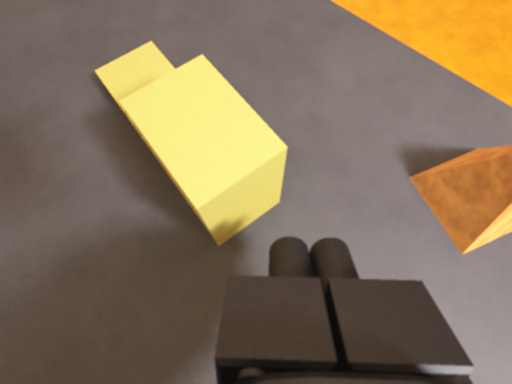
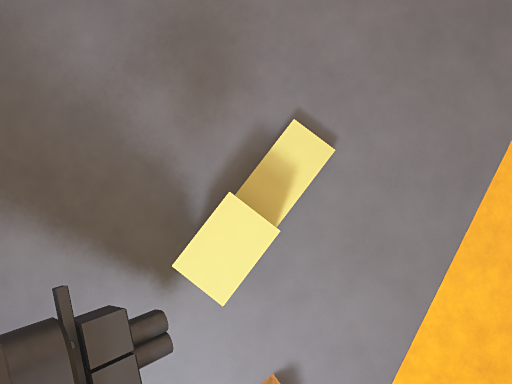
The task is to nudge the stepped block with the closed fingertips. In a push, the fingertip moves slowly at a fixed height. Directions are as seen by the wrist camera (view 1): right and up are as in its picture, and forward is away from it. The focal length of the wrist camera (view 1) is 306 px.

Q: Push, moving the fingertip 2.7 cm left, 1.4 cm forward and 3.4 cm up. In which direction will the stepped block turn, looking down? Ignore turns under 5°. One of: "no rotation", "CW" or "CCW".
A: no rotation

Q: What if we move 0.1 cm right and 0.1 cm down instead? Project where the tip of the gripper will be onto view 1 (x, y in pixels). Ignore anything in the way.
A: (311, 265)

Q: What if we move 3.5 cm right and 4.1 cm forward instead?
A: (366, 242)

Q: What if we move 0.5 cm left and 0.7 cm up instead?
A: (293, 242)

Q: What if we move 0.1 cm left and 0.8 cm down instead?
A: (305, 283)

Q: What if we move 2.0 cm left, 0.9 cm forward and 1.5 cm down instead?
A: (250, 295)
